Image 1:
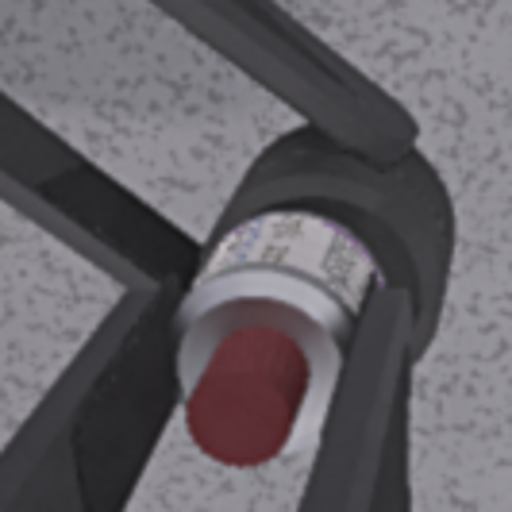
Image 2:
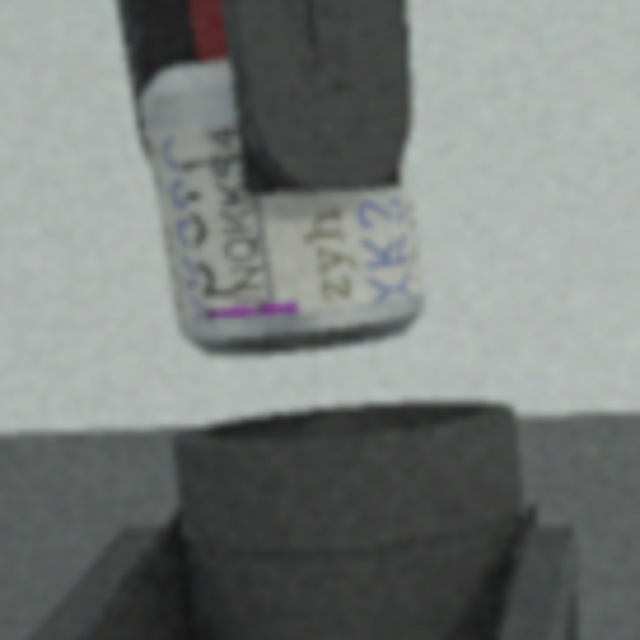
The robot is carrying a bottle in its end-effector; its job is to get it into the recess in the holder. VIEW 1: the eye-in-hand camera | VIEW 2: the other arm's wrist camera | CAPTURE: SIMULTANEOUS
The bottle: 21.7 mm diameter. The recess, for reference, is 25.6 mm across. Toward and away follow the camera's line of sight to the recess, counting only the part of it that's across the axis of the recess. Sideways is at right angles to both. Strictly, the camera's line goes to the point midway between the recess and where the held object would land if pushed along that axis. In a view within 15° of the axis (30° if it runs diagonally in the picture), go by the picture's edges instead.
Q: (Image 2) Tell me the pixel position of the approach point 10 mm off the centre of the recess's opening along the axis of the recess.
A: (333, 311)

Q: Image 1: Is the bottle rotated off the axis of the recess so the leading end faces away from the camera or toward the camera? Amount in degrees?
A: Away, 2°

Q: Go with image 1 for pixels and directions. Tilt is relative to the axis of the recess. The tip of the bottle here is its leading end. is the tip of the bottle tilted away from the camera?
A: yes

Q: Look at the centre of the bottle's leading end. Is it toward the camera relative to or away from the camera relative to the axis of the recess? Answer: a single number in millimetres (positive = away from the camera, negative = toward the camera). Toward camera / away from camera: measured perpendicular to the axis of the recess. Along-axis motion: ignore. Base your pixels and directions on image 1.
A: -2.5

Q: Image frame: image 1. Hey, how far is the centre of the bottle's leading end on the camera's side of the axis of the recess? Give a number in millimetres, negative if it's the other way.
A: 2.5

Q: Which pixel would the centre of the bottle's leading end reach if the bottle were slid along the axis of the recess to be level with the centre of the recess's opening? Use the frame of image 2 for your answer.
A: (317, 426)

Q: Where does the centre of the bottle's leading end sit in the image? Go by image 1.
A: (298, 290)

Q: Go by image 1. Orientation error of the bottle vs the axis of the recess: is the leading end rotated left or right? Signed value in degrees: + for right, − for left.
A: 1

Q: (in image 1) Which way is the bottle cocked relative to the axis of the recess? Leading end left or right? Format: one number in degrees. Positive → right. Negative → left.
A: 1

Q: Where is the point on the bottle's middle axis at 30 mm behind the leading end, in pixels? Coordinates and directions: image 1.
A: (250, 395)

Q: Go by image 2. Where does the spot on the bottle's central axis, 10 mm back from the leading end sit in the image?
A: (290, 230)

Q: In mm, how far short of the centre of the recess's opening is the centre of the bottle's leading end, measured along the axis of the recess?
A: 7.5 mm

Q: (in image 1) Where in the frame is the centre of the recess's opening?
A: (321, 291)

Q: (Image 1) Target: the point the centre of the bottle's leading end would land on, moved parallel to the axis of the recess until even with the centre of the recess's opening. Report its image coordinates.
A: (308, 267)

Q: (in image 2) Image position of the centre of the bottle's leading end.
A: (307, 343)

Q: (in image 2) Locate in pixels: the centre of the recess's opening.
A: (345, 421)

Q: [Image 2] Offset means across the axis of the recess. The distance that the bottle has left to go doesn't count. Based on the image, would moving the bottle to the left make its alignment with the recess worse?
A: Yes

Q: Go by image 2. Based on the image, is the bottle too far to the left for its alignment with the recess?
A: Yes
